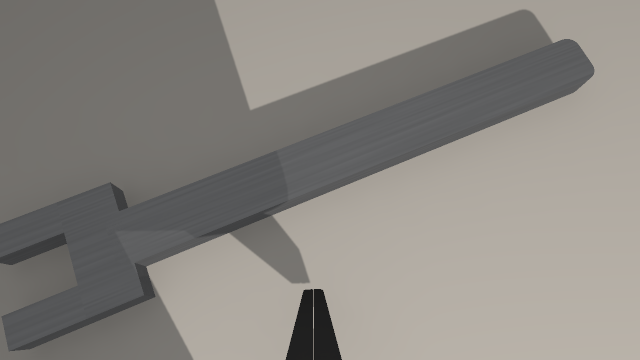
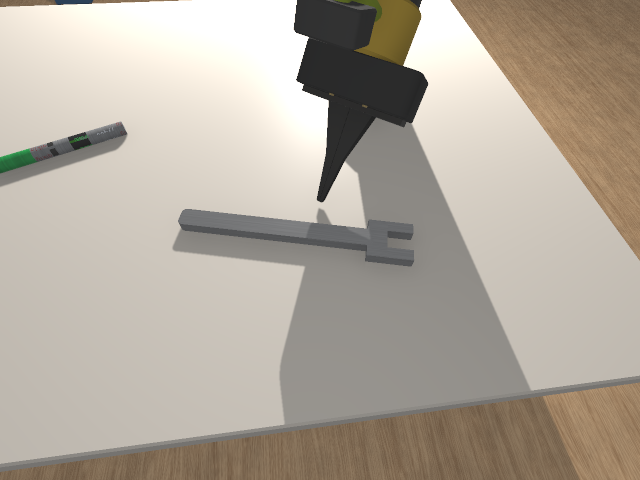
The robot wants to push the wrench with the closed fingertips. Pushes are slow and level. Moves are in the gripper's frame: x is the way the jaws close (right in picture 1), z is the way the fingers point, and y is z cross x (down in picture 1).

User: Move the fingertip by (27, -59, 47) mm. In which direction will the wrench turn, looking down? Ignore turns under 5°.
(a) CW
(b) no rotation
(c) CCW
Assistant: c
